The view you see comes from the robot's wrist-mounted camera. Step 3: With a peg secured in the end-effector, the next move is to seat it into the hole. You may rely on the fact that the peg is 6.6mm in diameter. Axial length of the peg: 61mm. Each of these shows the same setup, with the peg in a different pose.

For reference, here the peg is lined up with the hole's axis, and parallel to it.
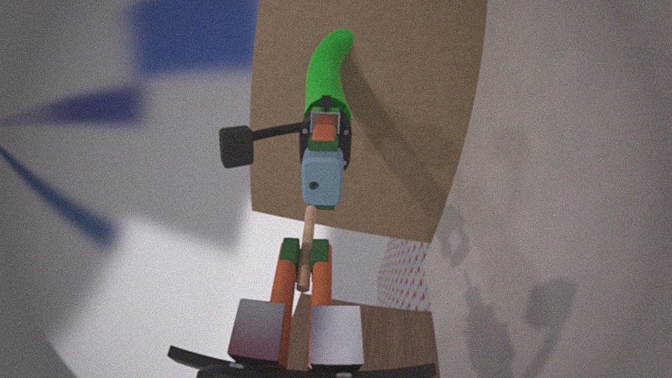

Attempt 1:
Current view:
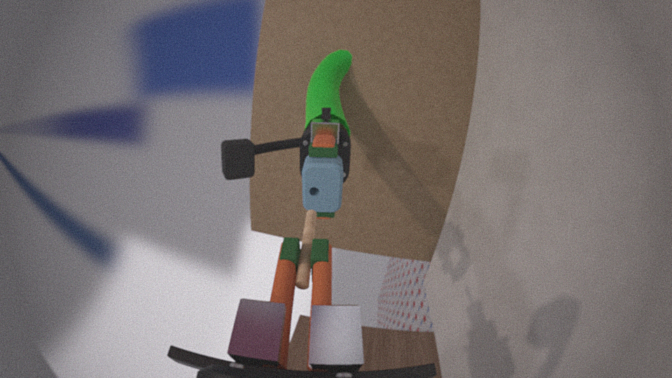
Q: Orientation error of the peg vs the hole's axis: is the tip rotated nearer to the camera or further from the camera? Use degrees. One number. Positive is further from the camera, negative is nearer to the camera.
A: 0
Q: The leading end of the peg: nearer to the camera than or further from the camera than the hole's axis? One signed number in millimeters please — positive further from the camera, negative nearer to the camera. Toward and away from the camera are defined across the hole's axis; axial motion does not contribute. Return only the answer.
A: 1.2

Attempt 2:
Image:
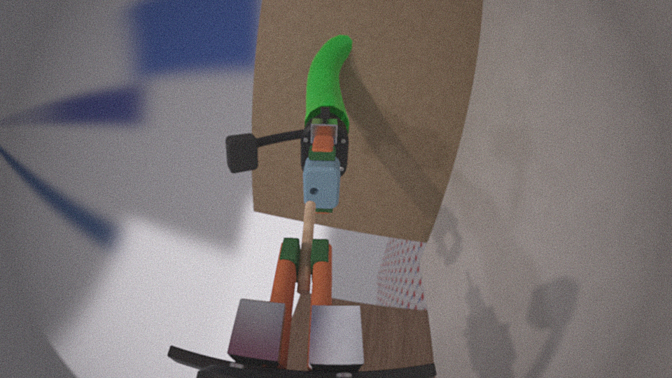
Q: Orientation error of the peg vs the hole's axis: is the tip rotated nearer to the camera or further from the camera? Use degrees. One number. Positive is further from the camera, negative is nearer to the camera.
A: -7
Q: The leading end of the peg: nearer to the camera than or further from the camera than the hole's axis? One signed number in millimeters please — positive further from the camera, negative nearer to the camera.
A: -21.4

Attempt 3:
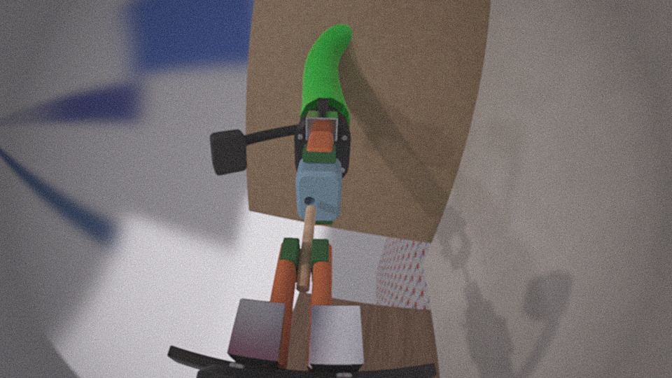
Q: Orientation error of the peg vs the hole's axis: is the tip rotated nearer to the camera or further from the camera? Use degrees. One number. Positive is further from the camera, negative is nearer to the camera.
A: 1
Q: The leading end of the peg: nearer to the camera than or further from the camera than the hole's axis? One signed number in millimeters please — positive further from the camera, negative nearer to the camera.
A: -0.3

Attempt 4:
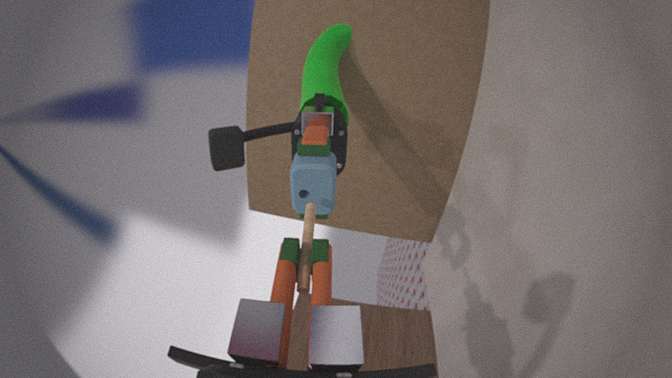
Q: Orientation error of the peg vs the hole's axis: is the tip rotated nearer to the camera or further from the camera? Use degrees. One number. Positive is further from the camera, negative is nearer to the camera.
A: -3
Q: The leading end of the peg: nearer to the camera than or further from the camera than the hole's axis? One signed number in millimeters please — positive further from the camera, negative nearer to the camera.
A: 0.8

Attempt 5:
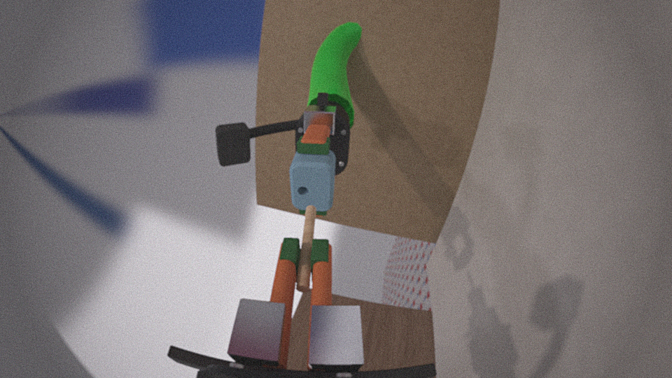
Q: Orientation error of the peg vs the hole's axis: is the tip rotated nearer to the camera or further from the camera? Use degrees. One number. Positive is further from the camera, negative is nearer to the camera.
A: 2
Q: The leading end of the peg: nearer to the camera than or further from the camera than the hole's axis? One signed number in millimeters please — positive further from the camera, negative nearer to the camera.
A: 0.2

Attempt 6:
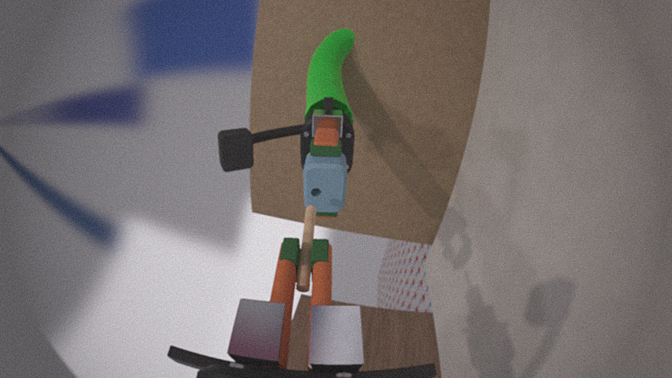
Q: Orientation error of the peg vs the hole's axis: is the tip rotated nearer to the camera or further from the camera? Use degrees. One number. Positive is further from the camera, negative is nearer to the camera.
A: 0

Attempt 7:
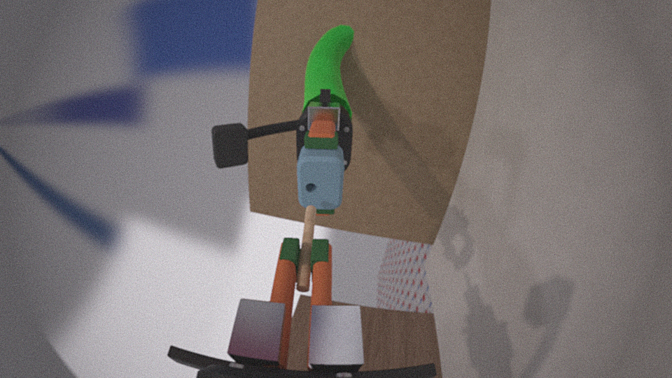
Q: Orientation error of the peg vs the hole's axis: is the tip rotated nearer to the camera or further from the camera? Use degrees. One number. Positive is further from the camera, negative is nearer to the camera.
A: 0
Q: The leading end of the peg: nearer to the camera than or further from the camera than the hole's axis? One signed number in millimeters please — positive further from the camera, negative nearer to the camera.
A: 8.8
